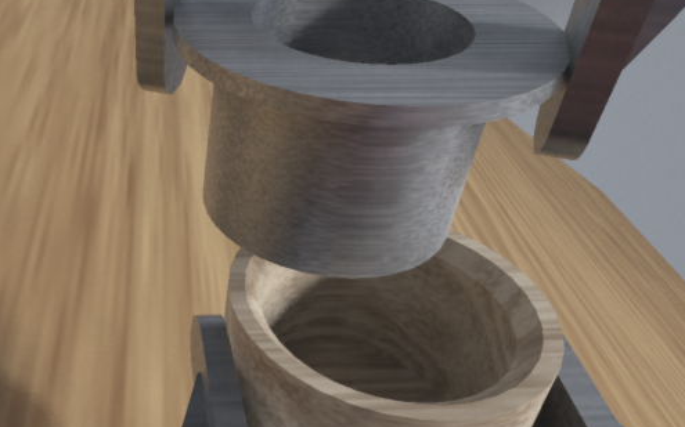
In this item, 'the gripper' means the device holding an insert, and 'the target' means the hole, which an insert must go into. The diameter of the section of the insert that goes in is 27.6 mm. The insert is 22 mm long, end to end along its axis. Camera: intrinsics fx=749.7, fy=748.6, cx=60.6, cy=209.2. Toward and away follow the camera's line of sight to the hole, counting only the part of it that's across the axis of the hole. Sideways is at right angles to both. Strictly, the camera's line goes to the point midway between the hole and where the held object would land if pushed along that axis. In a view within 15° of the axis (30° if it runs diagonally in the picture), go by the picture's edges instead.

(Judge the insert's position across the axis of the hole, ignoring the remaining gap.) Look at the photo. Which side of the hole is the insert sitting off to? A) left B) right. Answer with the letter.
A
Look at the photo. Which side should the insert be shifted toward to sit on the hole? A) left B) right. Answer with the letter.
B
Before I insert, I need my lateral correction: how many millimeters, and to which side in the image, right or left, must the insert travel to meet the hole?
9.3 mm, right
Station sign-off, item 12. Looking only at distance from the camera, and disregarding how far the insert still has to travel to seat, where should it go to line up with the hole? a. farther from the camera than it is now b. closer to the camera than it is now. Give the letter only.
b
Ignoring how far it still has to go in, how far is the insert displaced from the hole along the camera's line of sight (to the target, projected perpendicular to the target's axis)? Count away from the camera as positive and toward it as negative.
+4.5 mm
